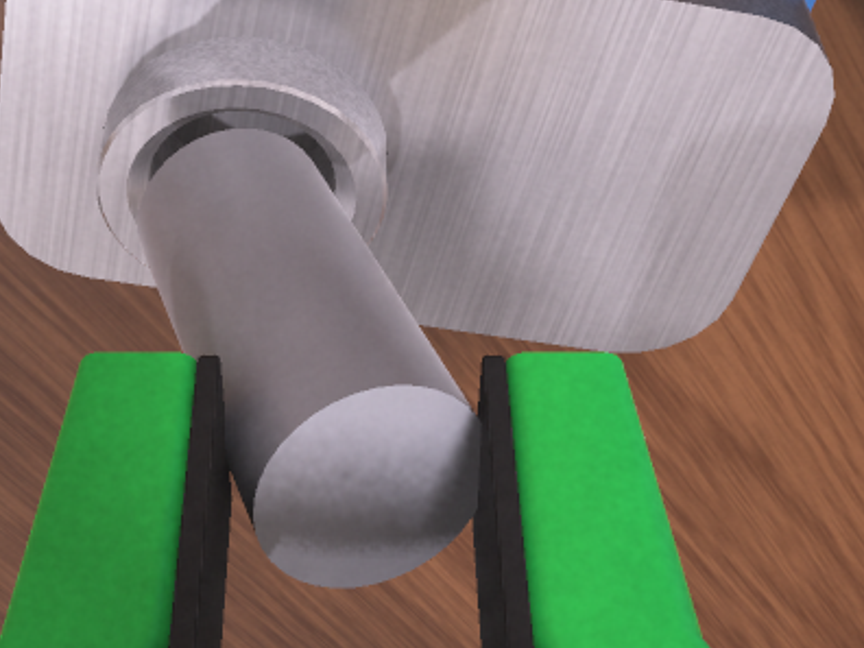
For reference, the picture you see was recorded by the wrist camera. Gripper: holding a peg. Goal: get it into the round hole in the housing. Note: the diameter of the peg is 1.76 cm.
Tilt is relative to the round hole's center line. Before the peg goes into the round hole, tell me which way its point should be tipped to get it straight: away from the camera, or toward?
Toward
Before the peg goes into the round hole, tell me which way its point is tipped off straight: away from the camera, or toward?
Away
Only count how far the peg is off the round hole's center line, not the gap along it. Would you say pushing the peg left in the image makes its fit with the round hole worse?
Yes
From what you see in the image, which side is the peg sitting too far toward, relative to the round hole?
The left
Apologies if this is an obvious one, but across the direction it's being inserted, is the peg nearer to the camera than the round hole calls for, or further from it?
nearer
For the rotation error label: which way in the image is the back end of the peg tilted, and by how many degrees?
Right, 17°
